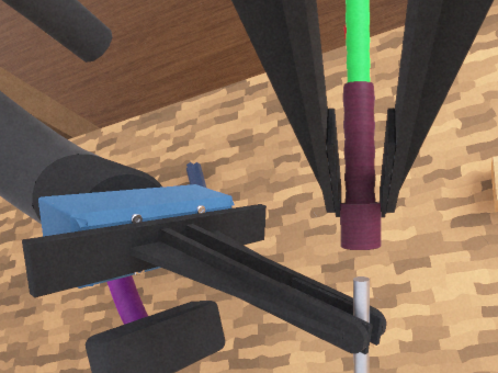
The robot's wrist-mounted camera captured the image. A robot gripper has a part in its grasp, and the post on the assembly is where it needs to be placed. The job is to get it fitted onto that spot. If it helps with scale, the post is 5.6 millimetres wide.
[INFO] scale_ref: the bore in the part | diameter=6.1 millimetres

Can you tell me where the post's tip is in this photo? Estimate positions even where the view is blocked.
(361, 279)
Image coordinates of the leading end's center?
(360, 246)
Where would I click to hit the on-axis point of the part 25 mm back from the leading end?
(359, 172)
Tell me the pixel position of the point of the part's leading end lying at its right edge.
(381, 246)
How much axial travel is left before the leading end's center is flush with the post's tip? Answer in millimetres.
10.4 mm
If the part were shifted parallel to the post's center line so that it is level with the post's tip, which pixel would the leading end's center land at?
(360, 275)
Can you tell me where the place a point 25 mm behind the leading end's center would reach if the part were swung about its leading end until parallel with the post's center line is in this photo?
(360, 172)
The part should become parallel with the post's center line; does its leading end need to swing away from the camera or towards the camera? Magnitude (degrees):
4° away
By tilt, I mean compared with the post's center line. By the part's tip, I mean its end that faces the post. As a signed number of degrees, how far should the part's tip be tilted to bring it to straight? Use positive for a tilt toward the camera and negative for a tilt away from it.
-4°
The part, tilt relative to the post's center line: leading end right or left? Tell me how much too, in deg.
1° right
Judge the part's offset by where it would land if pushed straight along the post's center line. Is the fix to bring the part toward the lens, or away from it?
Toward the lens, 3.5 mm.
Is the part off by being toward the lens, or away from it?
Away from the lens, 3.5 mm.
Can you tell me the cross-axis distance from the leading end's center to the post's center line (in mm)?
3.5
